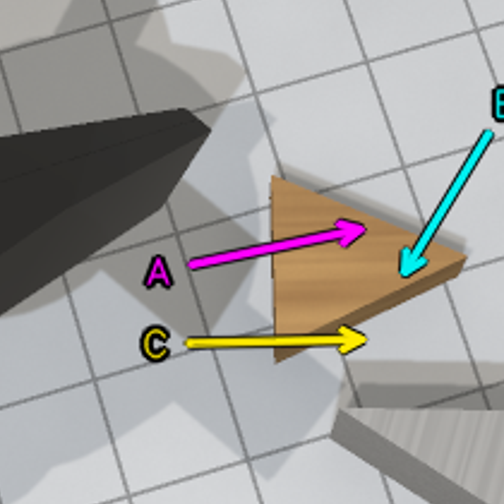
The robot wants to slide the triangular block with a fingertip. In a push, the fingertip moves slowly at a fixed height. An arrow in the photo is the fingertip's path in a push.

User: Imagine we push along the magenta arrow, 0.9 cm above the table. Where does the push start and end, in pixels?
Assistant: From (192, 264) to (360, 229)

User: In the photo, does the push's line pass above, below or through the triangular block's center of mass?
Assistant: Above it

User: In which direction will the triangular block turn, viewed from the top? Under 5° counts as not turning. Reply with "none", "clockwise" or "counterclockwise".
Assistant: clockwise
